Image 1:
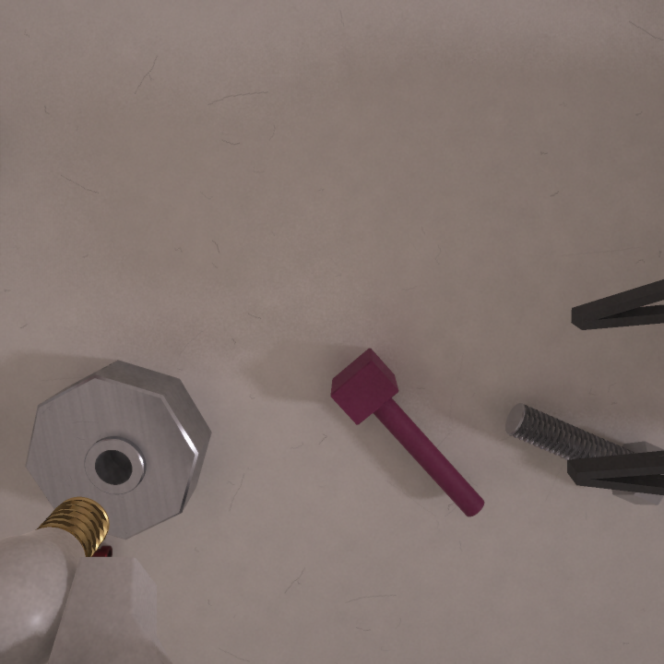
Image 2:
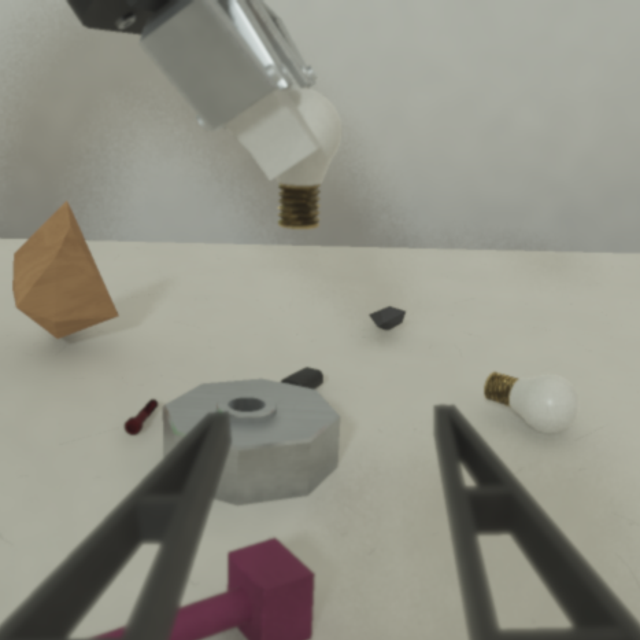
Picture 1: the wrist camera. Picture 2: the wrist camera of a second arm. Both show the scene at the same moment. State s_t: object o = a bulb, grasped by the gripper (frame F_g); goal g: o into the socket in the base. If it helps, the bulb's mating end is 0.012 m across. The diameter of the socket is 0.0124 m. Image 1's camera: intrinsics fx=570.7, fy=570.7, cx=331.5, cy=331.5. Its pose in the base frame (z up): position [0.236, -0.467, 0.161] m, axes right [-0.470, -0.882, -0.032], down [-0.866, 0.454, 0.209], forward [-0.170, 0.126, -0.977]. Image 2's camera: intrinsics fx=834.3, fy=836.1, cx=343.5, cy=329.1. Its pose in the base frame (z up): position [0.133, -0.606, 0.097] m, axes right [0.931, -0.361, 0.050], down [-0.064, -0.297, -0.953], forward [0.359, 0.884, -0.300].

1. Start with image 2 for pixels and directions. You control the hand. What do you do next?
Move the bulb 1.4 cm to the left and 2.5 cm away from the viewer. Then slide it straight in.

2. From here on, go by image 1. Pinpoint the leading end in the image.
(82, 520)

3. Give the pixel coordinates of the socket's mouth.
(113, 467)

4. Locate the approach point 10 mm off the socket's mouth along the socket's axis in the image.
(100, 481)

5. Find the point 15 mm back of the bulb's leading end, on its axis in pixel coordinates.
(45, 565)

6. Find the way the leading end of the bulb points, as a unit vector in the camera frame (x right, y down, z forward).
[0.03, -0.22, 0.97]

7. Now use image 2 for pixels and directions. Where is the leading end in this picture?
(298, 225)

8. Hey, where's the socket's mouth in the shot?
(246, 404)

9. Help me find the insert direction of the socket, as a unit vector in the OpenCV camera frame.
[-0.05, 0.95, 0.30]

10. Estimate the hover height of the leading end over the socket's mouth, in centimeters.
6.4 cm

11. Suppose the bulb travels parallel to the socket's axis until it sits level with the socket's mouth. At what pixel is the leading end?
(291, 437)

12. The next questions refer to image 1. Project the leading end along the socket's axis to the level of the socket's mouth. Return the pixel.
(175, 413)
